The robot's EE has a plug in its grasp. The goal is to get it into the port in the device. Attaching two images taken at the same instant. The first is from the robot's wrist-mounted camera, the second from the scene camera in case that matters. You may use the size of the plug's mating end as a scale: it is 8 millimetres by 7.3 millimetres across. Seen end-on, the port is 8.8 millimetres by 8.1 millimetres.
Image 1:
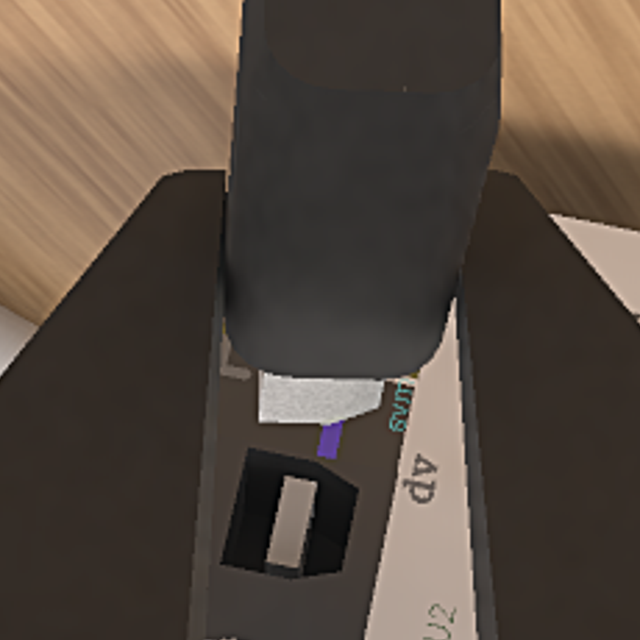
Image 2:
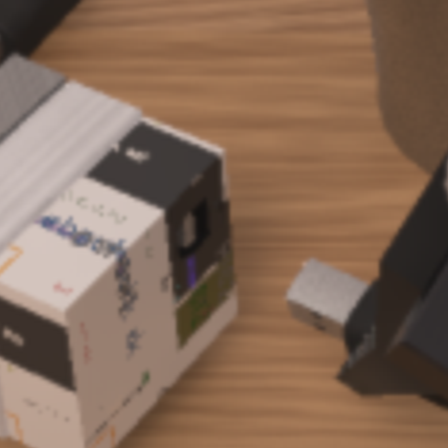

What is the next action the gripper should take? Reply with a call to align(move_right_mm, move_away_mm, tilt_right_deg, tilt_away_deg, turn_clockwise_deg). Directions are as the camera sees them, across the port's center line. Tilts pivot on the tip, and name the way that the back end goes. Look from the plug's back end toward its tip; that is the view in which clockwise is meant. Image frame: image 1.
align(-0.6, -2.1, -1, 0, 11)
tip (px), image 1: (318, 365)
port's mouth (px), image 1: (292, 517)
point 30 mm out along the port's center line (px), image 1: (313, 322)
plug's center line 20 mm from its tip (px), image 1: (344, 209)
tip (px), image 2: (300, 289)
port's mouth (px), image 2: (193, 231)
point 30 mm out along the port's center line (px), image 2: (357, 302)
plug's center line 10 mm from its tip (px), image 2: (355, 314)
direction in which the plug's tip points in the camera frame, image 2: [-0.87, -0.37, 0.33]
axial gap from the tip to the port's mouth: 20 mm
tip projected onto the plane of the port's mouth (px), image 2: (193, 242)
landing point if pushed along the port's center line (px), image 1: (303, 489)
